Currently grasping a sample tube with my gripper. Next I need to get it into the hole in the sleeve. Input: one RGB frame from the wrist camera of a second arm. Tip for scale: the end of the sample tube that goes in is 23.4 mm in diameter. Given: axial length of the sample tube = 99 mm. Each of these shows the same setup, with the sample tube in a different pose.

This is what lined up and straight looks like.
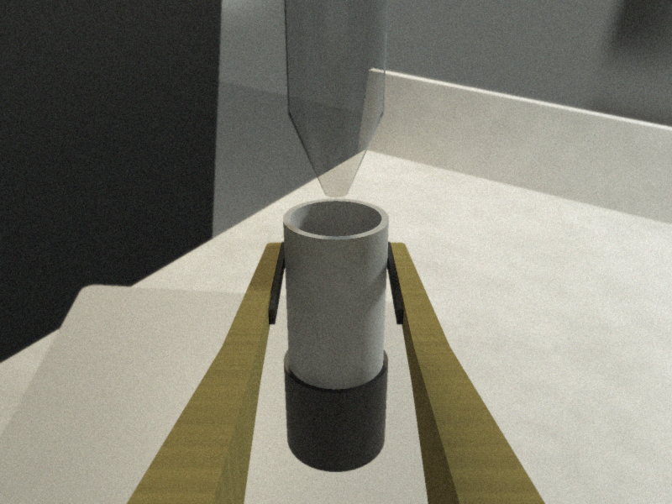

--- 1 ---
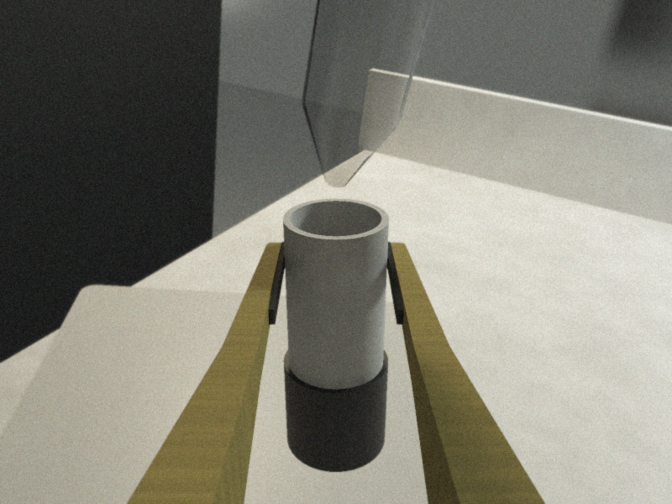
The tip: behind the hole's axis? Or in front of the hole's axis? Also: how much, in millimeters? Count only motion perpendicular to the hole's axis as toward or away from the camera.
0 mm
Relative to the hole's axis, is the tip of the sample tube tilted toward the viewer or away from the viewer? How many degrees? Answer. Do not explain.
Away, 17 degrees
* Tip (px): [336, 180]
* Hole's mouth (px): [335, 217]
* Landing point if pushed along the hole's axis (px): [336, 217]

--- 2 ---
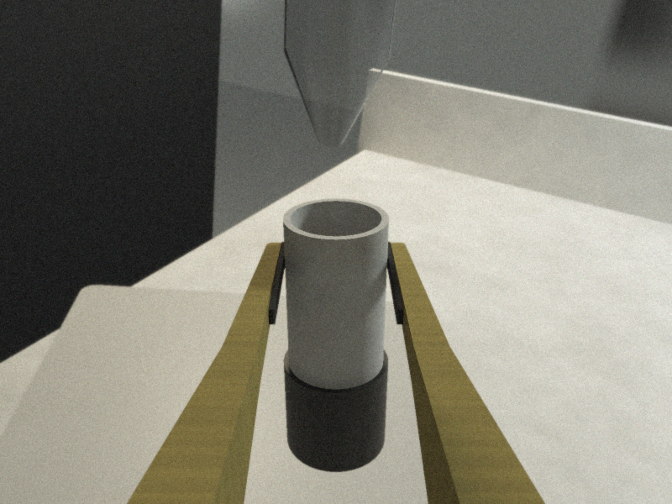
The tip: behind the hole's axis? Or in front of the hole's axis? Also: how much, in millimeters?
In front, 6 mm
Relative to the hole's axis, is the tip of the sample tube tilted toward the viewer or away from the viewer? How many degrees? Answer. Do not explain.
Away, 8 degrees
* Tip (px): [330, 141]
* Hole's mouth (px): [335, 217]
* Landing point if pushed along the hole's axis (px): [330, 226]
